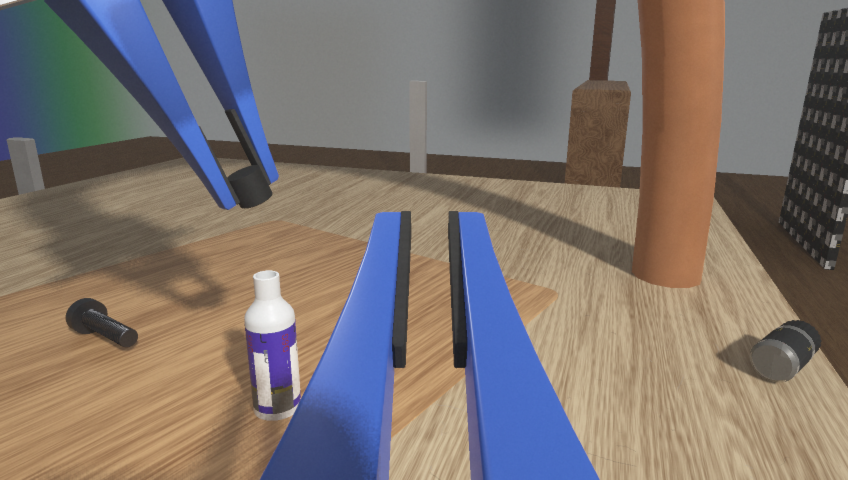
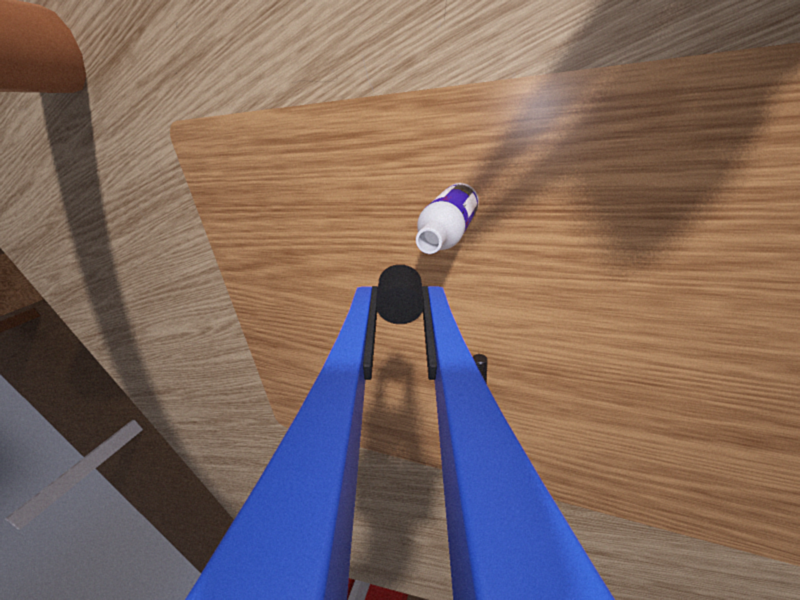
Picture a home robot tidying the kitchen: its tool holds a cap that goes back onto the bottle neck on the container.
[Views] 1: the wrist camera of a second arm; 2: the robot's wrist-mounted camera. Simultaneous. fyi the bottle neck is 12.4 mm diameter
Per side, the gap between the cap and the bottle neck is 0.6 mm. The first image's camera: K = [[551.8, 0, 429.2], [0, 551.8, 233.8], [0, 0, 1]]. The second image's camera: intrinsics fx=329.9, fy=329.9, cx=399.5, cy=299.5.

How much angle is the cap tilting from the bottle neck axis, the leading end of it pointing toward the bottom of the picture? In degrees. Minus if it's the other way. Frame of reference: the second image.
-7.0

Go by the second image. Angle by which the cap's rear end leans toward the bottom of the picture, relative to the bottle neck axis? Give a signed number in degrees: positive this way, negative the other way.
7.0

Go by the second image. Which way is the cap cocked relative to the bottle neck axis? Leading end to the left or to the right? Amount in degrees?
19.6 deg left

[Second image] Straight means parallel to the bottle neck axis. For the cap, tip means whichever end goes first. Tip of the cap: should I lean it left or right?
Right.

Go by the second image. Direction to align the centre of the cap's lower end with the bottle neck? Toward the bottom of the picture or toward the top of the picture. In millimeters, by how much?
3.5 mm up

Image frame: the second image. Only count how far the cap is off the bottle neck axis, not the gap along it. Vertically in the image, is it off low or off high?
Low

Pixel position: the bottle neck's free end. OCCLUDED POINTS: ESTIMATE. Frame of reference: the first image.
(266, 275)

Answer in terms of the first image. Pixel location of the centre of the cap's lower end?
(256, 200)

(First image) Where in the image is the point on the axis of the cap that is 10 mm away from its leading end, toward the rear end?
(247, 181)

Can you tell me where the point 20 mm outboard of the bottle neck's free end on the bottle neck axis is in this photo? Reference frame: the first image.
(262, 236)

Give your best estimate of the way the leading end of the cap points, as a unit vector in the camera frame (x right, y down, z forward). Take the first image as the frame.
[0.30, 0.84, 0.45]

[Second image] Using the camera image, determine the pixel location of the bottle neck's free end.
(428, 241)

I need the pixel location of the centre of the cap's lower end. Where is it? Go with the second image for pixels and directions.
(399, 282)

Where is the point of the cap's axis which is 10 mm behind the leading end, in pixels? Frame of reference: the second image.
(399, 298)

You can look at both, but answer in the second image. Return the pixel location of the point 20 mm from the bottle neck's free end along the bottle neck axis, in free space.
(415, 257)

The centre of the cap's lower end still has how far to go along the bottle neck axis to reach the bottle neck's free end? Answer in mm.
37.1 mm

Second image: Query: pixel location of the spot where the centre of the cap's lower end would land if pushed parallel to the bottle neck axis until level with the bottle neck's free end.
(426, 248)

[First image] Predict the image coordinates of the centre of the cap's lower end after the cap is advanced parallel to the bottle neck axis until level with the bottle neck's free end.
(263, 272)

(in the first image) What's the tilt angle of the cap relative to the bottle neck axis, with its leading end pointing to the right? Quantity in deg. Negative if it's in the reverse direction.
20.4
